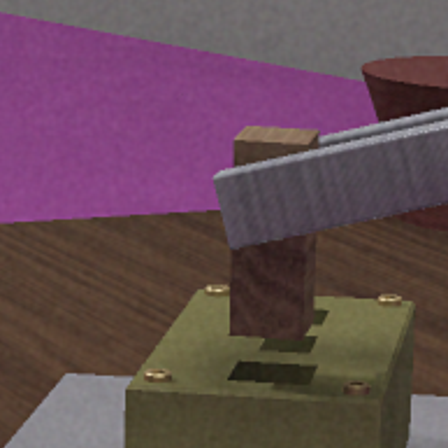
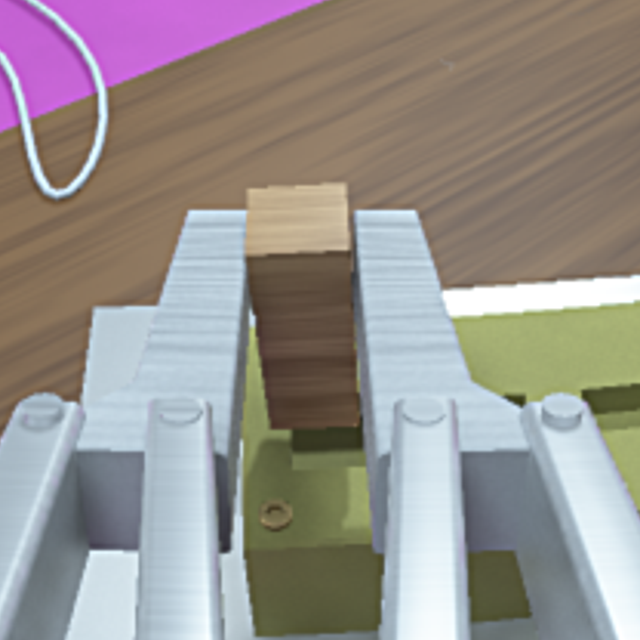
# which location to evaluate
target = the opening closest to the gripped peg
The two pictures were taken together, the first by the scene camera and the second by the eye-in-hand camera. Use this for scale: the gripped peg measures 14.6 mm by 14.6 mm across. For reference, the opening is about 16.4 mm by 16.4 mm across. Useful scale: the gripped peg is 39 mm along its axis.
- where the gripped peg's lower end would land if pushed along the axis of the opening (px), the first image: (270, 377)
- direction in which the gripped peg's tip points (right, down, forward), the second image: [0.07, 0.83, 0.56]
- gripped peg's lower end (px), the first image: (272, 328)
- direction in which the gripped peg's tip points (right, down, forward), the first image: [-0.04, 0.96, 0.27]
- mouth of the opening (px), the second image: (337, 430)

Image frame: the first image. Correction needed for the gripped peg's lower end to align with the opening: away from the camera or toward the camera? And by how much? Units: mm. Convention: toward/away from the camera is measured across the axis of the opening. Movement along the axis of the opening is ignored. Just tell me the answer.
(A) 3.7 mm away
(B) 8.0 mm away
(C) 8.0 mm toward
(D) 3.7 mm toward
A

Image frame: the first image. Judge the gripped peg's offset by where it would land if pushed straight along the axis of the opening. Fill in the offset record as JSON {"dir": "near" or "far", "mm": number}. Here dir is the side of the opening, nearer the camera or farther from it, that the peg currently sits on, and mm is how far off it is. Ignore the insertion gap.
{"dir": "near", "mm": 3.7}
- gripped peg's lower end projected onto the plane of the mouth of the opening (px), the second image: (315, 430)

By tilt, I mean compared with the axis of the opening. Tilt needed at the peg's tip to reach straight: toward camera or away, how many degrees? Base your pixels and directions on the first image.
Toward, 2°

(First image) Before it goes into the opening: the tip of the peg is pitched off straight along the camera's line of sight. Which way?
Away from the lens
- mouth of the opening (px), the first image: (273, 372)
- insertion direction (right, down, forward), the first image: [-0.04, 0.97, 0.23]
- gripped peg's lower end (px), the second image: (314, 393)
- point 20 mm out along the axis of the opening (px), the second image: (336, 352)
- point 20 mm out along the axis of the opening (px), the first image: (276, 275)
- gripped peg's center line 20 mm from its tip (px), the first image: (274, 229)
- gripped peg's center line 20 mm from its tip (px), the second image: (306, 310)

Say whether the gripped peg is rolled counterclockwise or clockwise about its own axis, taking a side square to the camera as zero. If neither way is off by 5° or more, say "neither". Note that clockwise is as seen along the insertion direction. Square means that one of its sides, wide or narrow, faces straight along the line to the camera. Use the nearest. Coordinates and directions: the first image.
clockwise
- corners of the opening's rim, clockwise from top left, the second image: (288, 396), (380, 391), (389, 464), (291, 470)
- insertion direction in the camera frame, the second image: [0.03, 0.83, 0.56]

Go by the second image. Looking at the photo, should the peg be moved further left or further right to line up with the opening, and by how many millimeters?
Further right, 3.8 mm

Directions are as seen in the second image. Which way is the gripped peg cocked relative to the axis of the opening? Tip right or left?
right
